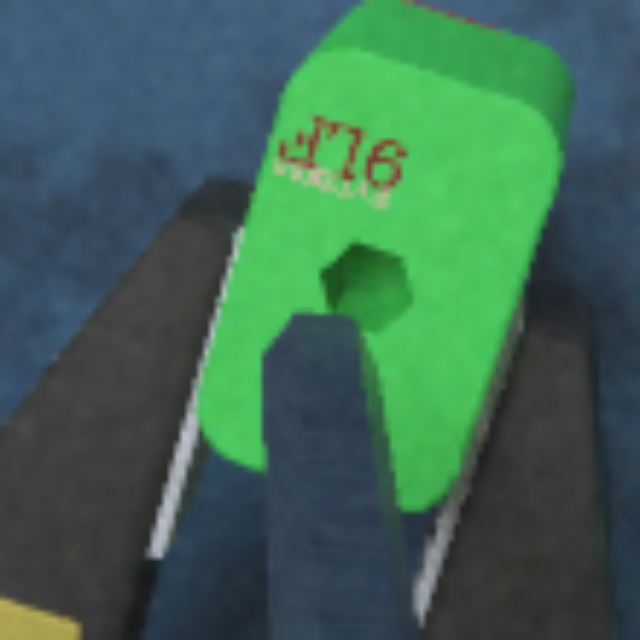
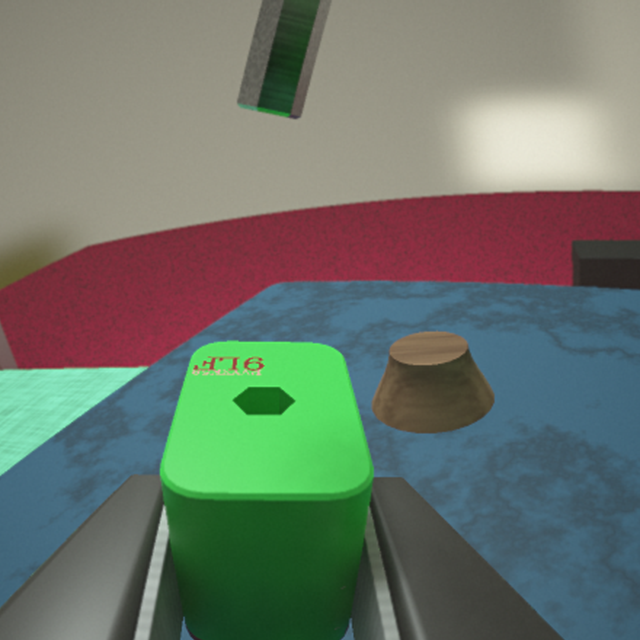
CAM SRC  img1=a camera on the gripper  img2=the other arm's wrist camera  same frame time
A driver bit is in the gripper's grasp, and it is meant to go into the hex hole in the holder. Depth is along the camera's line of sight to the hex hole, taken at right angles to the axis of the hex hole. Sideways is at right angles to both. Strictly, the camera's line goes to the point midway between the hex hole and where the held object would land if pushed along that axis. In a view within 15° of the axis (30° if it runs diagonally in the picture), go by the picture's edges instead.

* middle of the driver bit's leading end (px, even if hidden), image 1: (319, 358)
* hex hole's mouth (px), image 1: (366, 288)
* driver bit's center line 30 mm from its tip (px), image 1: (340, 582)
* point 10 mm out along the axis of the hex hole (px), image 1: (348, 327)
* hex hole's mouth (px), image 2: (263, 400)
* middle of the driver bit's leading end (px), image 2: (268, 113)
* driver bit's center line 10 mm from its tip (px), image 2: (289, 29)
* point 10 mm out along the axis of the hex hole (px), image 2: (264, 323)
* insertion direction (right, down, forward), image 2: [-0.05, 0.87, 0.49]
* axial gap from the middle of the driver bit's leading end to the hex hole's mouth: 33.1 mm
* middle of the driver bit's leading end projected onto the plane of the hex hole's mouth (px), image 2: (262, 379)
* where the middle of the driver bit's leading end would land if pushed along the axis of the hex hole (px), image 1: (384, 223)
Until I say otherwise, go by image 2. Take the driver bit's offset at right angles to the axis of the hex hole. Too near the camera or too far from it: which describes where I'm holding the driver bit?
Too far from it.
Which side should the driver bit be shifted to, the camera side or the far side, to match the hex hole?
The camera side, 5.5 mm.
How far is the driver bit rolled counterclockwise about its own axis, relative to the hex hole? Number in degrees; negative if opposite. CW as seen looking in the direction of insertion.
9
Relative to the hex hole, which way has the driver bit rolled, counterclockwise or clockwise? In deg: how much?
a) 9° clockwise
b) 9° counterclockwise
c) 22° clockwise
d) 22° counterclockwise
b
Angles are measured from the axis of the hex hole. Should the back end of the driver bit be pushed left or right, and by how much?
Left, 11°
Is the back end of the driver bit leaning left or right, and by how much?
Right, 11°
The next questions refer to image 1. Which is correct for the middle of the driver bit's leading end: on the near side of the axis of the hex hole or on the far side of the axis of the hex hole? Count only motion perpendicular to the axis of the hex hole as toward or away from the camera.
near side
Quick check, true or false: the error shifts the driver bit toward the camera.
True
